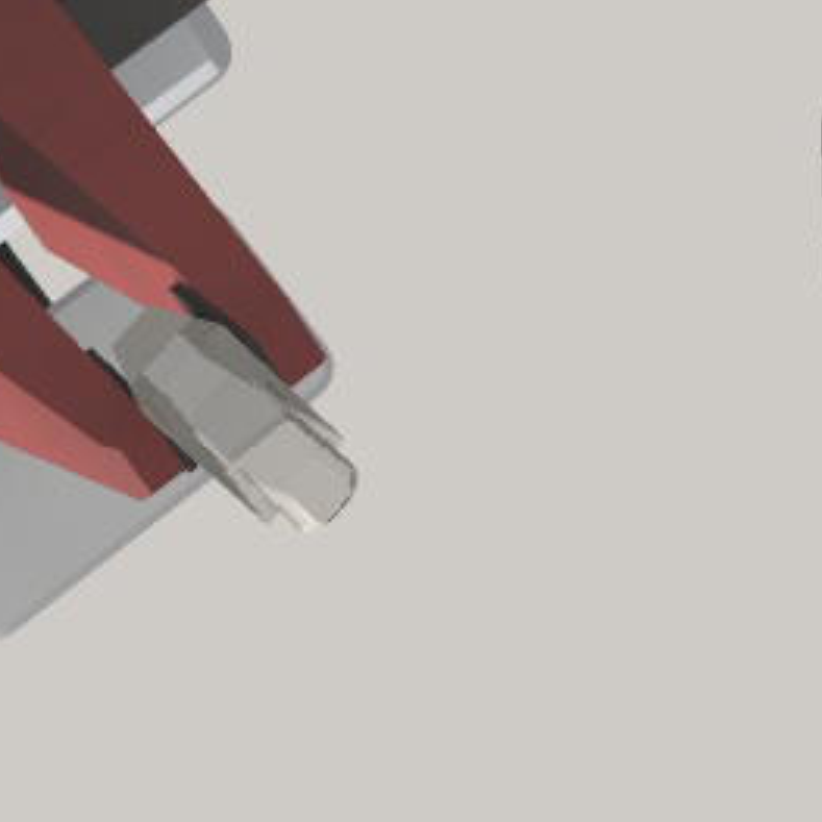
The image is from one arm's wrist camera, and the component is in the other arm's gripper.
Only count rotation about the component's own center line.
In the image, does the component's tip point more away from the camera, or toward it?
Toward
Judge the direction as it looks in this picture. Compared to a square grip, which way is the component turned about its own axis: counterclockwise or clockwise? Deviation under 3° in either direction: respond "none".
Counterclockwise
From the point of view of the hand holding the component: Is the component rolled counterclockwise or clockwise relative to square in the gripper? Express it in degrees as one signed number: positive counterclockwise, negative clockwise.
-12
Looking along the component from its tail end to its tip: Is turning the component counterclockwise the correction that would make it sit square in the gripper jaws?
Yes
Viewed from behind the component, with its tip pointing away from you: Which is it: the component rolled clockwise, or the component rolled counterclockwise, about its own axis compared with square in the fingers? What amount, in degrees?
Clockwise, 12°
